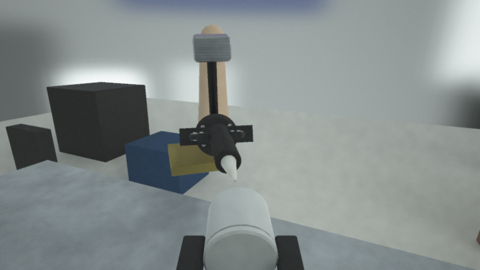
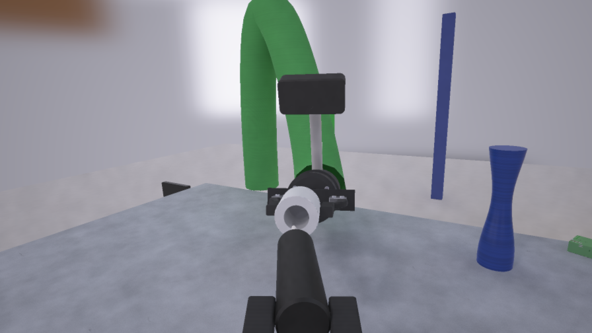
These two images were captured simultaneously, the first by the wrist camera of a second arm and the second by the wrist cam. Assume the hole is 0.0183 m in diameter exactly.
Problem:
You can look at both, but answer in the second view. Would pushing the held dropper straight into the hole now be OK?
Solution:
No. Swing the held dropper's back end 9° left, pivoting on its tip. Move the held dropper 3.0 mm to the far side. Then push it straight in.
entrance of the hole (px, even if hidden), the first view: [238, 212]
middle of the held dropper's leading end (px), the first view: [234, 180]
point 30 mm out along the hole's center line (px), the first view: [236, 182]
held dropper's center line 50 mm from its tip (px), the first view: [224, 150]
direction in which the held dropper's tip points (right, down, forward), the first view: [0.19, 0.34, -0.92]
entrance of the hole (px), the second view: [296, 217]
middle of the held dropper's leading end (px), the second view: [293, 227]
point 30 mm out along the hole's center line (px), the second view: [291, 232]
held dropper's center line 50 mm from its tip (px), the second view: [297, 265]
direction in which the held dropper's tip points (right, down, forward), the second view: [-0.04, -0.18, 0.98]
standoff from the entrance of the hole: 27.8 mm
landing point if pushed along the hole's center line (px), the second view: [298, 214]
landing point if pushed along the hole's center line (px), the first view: [235, 208]
